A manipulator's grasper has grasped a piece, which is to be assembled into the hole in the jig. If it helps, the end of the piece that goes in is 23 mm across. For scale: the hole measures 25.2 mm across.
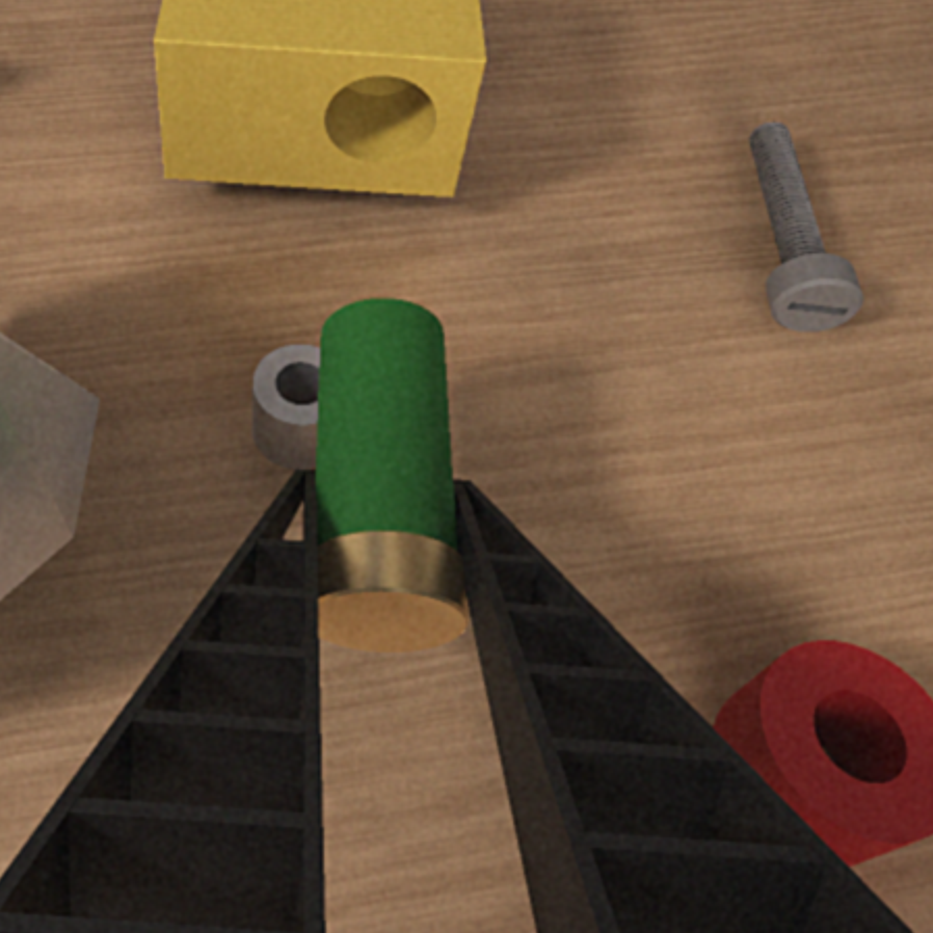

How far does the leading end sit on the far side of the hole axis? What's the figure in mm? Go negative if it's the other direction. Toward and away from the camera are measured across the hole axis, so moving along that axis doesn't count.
0.1

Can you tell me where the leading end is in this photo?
(382, 336)

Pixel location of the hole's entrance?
(380, 120)

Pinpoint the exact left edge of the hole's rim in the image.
(324, 122)

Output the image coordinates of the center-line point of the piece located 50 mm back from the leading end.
(384, 593)

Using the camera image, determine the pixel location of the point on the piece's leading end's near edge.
(381, 297)

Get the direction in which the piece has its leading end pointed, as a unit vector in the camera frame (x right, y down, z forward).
[0.05, -0.78, 0.62]

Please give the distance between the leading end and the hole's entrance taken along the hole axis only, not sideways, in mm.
61.0 mm

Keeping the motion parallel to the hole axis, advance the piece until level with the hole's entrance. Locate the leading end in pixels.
(379, 121)

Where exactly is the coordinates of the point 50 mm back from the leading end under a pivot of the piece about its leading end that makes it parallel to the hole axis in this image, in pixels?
(384, 592)
